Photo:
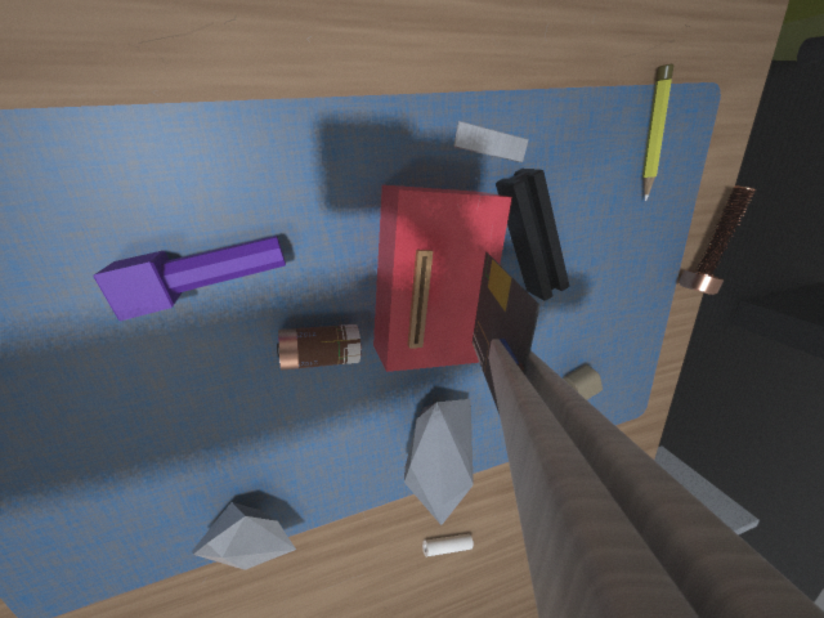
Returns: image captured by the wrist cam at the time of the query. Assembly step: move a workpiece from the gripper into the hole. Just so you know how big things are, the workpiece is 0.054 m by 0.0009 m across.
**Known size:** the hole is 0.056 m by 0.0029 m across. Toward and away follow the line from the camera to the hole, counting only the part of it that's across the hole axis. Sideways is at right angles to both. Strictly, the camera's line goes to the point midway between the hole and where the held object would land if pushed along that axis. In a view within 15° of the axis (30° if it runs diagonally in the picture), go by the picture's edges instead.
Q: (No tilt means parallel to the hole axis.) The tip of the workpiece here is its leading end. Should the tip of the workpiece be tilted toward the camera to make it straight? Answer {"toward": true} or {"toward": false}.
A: {"toward": true}
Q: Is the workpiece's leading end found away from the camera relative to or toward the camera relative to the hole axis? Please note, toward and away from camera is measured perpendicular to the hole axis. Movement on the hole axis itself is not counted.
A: Away
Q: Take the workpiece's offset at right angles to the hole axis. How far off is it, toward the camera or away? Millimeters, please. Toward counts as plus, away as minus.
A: -15.1 mm
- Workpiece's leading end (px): [479, 299]
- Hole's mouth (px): [420, 302]
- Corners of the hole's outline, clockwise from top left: [422, 256], [427, 256], [418, 343], [414, 343]
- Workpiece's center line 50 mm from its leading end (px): [499, 335]
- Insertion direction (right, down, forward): [-0.32, -0.37, 0.87]
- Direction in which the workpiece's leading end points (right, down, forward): [-0.01, -0.34, 0.94]
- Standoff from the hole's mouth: 0.0221 m
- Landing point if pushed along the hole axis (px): [462, 286]
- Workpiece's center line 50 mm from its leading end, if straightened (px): [532, 337]
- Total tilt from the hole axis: 18°
